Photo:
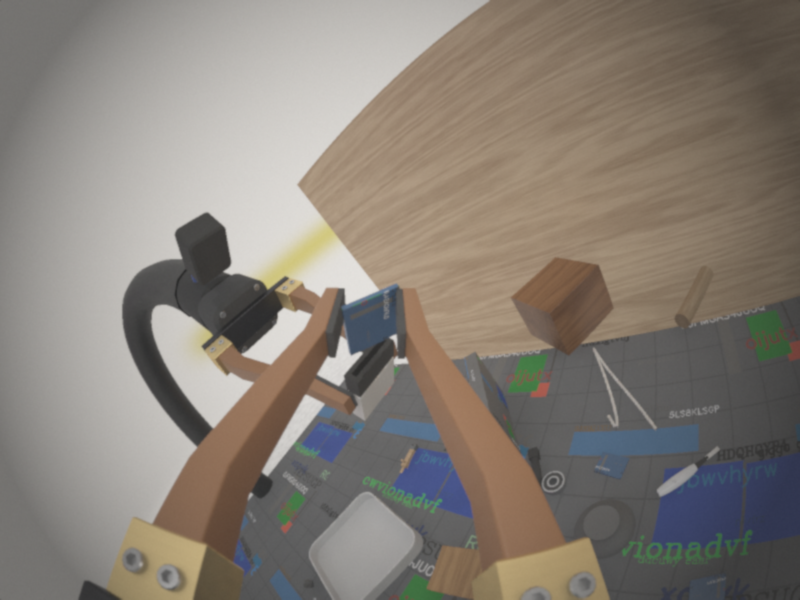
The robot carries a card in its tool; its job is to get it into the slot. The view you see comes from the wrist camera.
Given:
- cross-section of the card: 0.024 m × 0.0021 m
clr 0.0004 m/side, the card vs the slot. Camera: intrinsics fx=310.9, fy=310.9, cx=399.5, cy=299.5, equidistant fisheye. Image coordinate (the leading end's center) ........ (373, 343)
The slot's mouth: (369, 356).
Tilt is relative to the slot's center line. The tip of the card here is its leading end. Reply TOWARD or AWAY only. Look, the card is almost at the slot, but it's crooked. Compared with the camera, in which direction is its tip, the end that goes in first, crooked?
AWAY
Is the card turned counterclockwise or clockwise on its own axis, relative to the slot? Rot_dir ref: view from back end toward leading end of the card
clockwise
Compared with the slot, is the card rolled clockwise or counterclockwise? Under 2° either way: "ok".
clockwise
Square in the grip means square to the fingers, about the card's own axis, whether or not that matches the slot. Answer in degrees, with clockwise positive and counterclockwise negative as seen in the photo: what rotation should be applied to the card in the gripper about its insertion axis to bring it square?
+30.4°
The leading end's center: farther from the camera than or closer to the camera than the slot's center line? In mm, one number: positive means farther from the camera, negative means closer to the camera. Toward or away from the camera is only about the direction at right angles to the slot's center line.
1.1
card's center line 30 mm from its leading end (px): (370, 299)
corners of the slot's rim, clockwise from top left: (381, 338), (386, 340), (356, 376), (351, 373)
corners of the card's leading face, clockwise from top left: (348, 352), (395, 330), (397, 333), (351, 356)
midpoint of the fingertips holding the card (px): (370, 299)
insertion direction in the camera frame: [-0.01, 0.72, 0.70]
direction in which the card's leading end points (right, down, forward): [-0.03, 0.66, 0.75]
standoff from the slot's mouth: 8.5 mm
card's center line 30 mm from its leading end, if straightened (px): (369, 294)
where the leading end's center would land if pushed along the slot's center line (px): (374, 354)
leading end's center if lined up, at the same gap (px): (368, 345)
